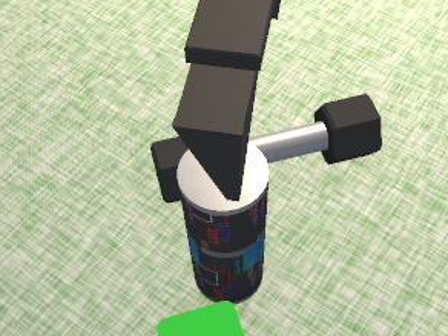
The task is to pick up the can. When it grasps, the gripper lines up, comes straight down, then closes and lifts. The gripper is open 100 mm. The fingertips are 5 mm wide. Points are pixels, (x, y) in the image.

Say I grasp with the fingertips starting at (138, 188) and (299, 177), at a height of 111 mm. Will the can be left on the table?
No.
